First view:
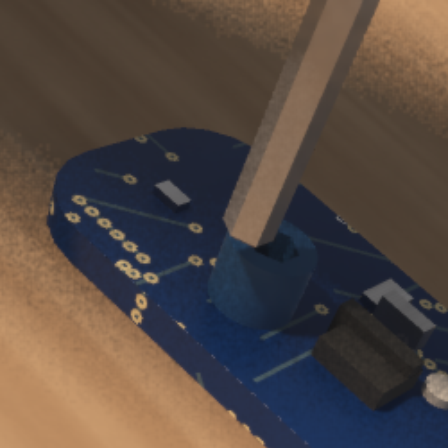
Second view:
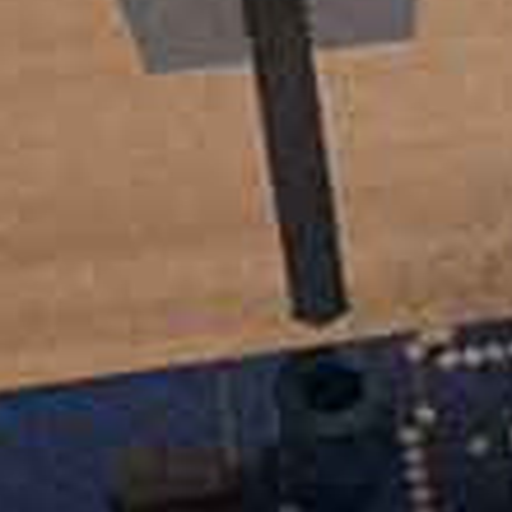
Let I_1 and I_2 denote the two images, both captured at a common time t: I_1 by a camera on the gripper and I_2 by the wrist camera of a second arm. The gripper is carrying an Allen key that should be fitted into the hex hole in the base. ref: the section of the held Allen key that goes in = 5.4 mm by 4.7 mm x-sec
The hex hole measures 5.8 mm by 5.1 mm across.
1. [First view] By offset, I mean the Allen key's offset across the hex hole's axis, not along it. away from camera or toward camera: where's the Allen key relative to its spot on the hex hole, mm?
toward camera, 5.3 mm
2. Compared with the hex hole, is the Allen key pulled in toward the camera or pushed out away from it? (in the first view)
Pulled in
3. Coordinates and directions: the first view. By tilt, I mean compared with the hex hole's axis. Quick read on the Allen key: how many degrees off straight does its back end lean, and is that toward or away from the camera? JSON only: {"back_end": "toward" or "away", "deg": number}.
{"back_end": "away", "deg": 2.2}
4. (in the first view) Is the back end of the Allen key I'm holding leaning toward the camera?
No.
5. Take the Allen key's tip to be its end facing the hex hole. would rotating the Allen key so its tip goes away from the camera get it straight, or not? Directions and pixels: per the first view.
yes
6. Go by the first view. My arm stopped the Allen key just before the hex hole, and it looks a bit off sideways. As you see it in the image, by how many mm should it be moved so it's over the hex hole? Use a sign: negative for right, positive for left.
-2.9 mm
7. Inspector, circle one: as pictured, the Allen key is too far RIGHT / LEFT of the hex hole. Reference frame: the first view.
Left
